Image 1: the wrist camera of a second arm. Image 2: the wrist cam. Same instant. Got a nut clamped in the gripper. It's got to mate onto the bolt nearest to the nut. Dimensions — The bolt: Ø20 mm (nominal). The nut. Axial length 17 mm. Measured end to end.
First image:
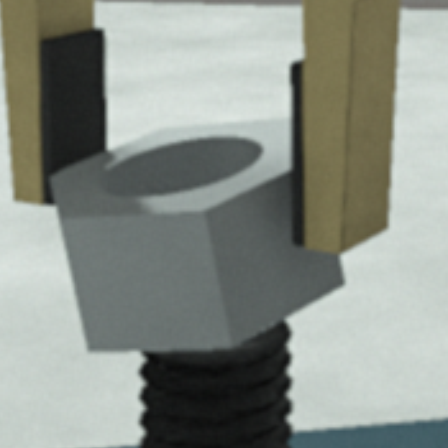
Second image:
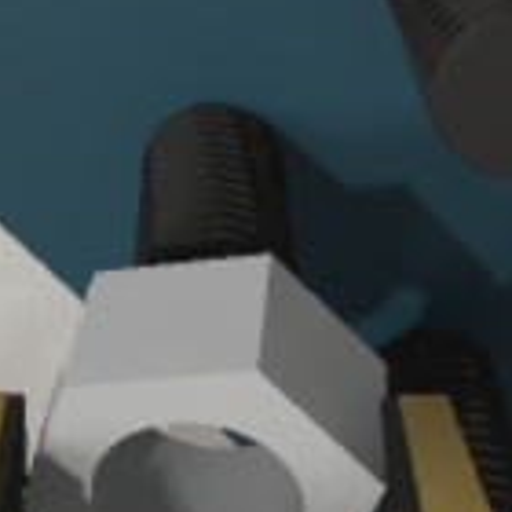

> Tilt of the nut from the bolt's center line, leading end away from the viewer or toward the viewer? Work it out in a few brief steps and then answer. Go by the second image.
Leading end at (215,377)
10 mm back along its center line: (204,447)
If it were straight, that would be at (216,435)
The difference has a component of 13.0 px away from the viewer
At about 8.22 px/mm, that's 13.0 / 8.22 = 1.6 mm
Its rear end leans asin(1.6 / 10) = 9° that way, so its leading end points toward the viewer
=> toward
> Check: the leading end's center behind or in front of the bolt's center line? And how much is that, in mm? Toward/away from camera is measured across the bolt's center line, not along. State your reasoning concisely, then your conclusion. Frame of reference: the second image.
The second image: leading end at (215,377), bolt at (215,338)
The first image: leading end at (206,292), bolt at (215,325)
Let g be the gap along the axis, d the offset away from the second image's camera, and s the offset to the right in the second image
s ≈ -0.1 mm
In the second image it looks 4.1 mm out along the axis: 0.54 g + 0.84 d = 4.1
In the first image it looks 4.0 mm out along the axis: 0.94 g - 0.28 d - 0.18 s = 4.0
Solving: g = 4.8 mm, d = 1.8 mm
=> 1.8 mm behind
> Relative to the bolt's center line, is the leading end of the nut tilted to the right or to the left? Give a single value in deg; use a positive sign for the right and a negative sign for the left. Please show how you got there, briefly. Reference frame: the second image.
Leading end at (215,377)
10 mm back along its center line: (204,447)
If it were straight, that would be at (216,435)
The difference has a component of 11.7 px to the left
At about 9.88 px/mm, that's 11.7 / 9.88 = 1.2 mm
Its rear end leans asin(1.2 / 10) = 7° that way, so its leading end points to the right
=> 7
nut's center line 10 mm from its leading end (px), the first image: (191,218)
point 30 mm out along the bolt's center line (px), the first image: (213,93)
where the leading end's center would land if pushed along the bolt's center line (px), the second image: (214,352)
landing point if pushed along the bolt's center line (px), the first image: (207,329)
